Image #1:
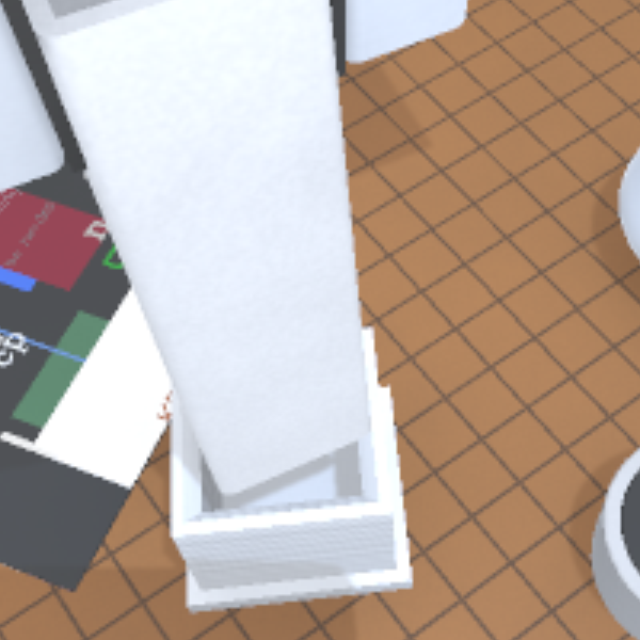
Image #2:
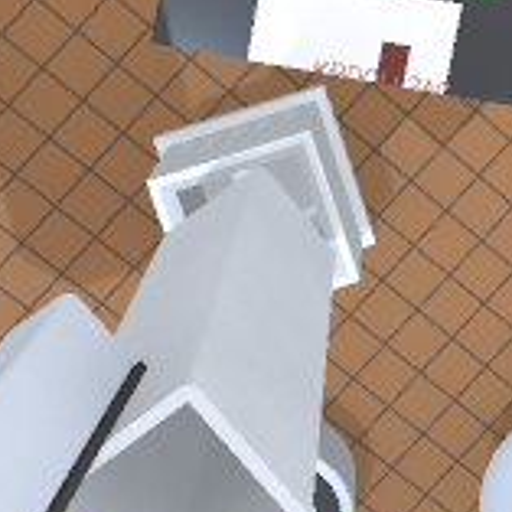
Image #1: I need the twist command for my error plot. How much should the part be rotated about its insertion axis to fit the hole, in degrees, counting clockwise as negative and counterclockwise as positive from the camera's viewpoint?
-20°
